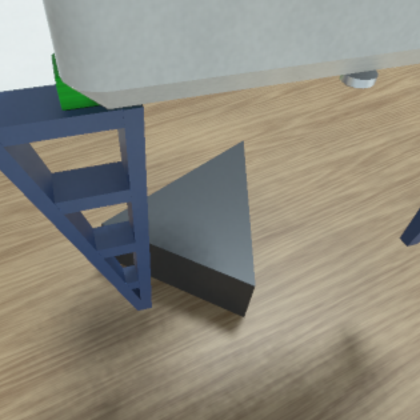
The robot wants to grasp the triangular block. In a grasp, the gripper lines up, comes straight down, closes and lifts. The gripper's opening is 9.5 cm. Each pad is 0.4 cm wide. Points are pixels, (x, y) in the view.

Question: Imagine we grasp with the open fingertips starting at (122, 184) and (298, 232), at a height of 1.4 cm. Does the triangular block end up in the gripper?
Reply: Yes.
